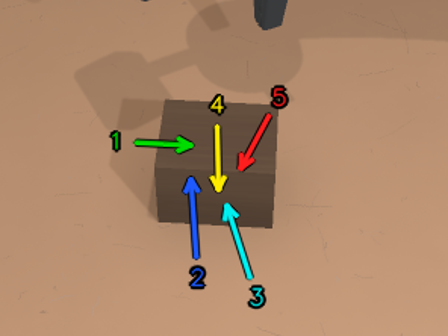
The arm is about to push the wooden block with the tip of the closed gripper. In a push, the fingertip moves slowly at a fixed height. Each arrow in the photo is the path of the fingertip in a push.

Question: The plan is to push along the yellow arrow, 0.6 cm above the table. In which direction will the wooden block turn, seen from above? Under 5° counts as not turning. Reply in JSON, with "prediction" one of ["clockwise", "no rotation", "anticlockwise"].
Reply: {"prediction": "no rotation"}
